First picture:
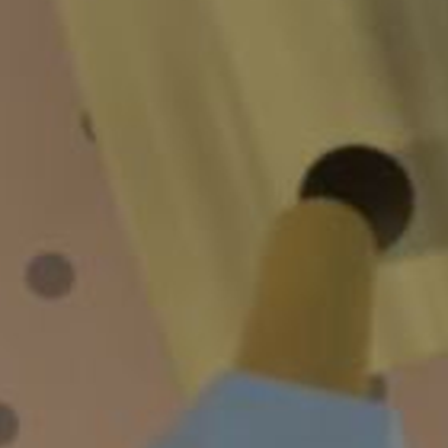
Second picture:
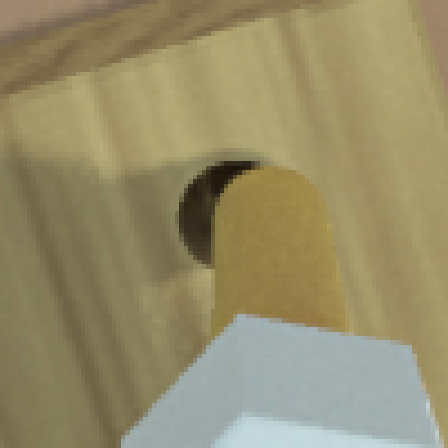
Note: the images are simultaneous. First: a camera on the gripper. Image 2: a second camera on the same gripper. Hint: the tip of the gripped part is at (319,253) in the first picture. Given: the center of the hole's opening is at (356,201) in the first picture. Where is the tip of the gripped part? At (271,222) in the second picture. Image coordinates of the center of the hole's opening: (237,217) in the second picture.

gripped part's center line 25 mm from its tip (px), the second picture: (277,296)
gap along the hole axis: 11.1 mm
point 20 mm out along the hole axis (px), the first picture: (357,255)
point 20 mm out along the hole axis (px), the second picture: (231,272)
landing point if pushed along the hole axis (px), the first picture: (321,223)
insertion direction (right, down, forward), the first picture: [0.00, -0.15, 0.99]
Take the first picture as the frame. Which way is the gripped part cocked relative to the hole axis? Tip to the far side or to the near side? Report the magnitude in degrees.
0°
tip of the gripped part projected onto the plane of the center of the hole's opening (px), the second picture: (272,194)
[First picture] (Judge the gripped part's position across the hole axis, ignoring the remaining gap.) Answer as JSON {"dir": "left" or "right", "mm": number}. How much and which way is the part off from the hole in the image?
{"dir": "left", "mm": 3.9}
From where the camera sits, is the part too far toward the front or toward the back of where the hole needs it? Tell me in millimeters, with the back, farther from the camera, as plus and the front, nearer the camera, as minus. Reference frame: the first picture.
+2.7 mm
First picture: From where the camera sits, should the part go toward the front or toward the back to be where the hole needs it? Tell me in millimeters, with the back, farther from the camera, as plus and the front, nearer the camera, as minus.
-2.7 mm
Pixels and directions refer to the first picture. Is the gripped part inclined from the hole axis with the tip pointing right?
yes
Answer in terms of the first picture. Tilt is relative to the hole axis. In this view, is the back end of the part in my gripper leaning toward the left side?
Yes
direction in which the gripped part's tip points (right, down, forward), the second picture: [-0.09, -0.15, 0.99]
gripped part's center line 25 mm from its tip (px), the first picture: (306,334)
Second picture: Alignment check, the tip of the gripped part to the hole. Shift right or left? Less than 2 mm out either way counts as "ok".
left
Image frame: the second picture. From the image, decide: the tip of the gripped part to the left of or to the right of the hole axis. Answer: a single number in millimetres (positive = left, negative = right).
-3.7
